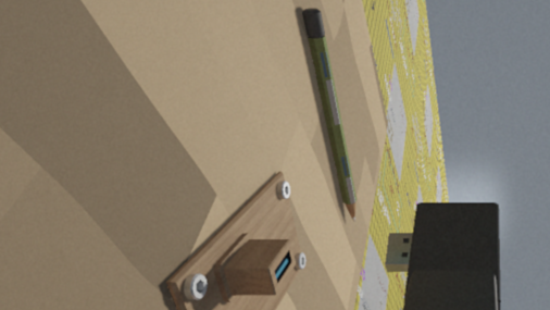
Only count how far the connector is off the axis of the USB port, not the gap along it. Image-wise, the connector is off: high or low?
High
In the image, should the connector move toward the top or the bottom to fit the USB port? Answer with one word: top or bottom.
bottom
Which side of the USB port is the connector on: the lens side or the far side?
the lens side
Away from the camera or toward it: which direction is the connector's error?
Toward the camera.
